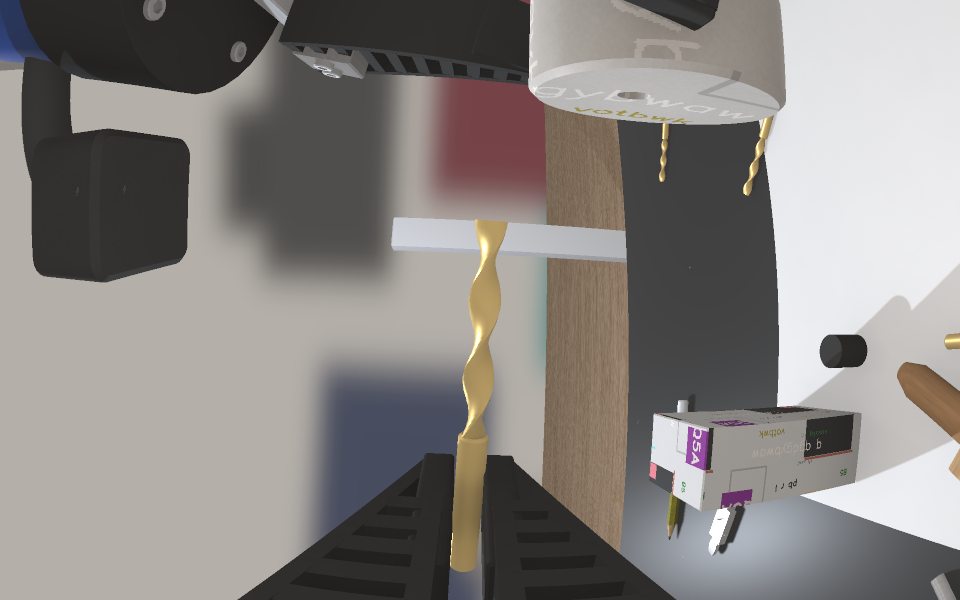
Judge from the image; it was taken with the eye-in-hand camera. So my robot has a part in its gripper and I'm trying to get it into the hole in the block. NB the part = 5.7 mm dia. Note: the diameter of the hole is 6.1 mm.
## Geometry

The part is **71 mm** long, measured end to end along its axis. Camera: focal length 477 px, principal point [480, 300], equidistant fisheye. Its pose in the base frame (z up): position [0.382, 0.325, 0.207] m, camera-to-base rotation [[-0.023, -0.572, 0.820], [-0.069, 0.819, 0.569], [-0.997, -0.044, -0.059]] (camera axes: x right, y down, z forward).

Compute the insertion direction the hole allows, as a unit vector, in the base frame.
[0.38, -0.92, 0.02]
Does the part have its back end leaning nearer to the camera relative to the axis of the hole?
Yes
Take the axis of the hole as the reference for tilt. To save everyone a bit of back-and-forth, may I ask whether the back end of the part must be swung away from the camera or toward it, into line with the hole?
Away
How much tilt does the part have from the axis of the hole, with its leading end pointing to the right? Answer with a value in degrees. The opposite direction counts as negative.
2
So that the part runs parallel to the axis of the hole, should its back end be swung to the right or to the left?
Right
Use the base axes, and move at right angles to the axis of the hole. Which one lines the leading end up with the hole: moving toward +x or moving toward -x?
-x
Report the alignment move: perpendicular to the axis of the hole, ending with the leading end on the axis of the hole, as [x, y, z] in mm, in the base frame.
[-1.2, -1.1, -24.5]
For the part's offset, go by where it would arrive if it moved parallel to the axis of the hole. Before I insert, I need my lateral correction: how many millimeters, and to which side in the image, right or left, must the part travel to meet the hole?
24.2 mm, right
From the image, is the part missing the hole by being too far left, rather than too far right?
Yes
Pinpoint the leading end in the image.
[491, 220]
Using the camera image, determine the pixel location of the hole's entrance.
[634, 95]
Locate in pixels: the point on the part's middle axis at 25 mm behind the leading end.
[479, 361]
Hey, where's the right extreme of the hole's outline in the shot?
[650, 97]
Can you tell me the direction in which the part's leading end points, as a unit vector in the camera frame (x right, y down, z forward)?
[0.08, -0.99, -0.14]
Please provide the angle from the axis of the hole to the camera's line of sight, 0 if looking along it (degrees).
77
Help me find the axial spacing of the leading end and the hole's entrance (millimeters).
23.9
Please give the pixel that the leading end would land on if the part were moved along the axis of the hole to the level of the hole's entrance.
[496, 84]
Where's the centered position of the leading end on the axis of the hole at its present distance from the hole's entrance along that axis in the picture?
[629, 227]
